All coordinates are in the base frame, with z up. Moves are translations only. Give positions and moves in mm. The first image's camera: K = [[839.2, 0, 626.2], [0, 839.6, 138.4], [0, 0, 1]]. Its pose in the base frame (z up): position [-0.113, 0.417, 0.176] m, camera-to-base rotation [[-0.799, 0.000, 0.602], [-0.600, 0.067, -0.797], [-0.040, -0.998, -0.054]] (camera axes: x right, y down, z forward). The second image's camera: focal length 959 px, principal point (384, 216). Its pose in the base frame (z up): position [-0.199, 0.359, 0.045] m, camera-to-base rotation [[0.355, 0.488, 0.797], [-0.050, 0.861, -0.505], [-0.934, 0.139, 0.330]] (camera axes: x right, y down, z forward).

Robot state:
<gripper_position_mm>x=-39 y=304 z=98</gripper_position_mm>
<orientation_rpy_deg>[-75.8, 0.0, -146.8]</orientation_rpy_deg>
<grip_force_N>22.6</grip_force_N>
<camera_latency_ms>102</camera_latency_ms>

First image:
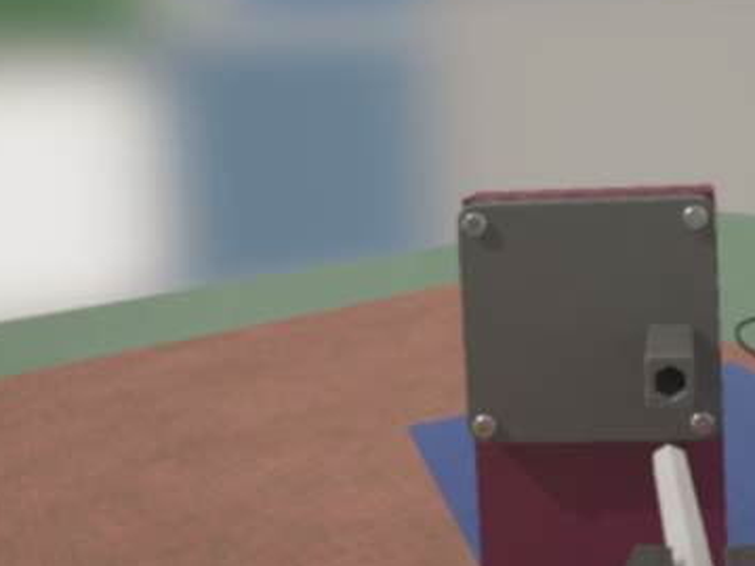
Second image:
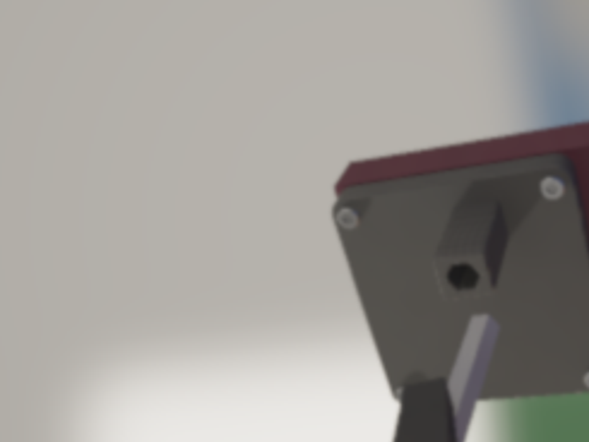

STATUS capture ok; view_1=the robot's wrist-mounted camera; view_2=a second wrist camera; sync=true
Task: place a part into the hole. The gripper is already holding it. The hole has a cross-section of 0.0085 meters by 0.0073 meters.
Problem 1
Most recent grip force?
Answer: 22.6 N
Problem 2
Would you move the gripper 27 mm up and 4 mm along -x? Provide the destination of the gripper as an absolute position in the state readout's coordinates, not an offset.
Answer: x=-43 y=304 z=125
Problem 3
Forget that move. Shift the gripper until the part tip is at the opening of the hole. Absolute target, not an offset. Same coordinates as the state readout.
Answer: x=-26 y=284 z=107
